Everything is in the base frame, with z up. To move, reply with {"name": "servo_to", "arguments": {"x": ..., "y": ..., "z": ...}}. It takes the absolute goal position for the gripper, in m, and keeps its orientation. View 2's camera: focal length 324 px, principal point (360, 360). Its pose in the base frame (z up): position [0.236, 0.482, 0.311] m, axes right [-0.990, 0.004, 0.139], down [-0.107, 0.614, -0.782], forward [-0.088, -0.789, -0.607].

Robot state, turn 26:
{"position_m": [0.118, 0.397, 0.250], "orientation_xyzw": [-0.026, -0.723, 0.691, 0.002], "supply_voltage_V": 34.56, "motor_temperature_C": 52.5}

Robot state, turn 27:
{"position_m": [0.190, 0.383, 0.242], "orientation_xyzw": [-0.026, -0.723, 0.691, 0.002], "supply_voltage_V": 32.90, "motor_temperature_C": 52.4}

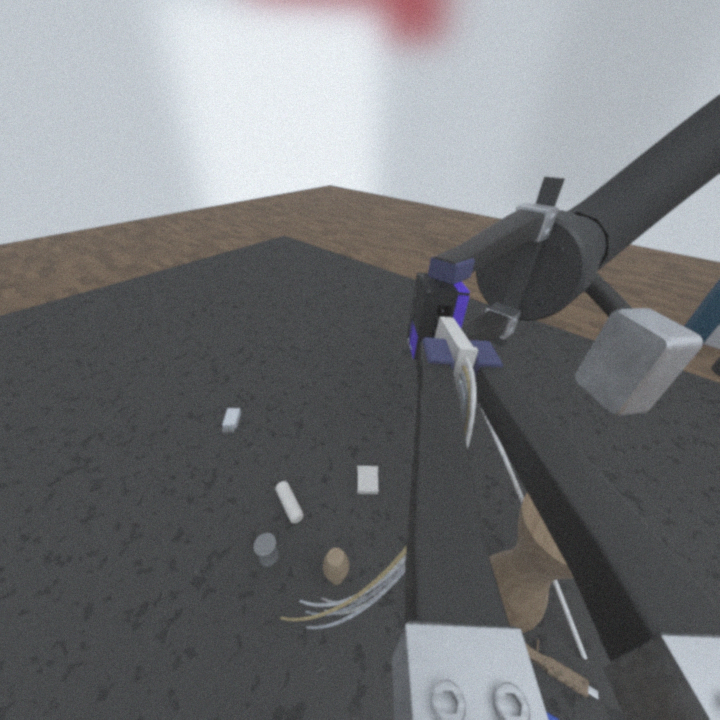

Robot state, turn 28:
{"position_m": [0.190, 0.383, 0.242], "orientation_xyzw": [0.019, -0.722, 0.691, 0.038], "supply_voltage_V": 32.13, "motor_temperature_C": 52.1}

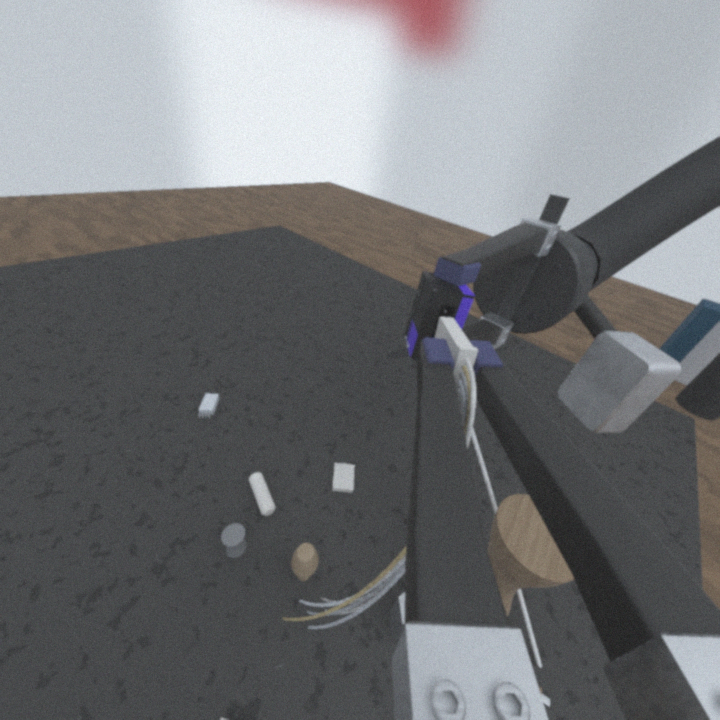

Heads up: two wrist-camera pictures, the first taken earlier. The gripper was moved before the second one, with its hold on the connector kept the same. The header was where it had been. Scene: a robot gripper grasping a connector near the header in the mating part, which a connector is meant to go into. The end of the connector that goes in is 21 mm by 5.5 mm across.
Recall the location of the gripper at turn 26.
[0.118, 0.397, 0.250]
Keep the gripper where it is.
{"name": "servo_to", "arguments": {"x": 0.190, "y": 0.383, "z": 0.242}}
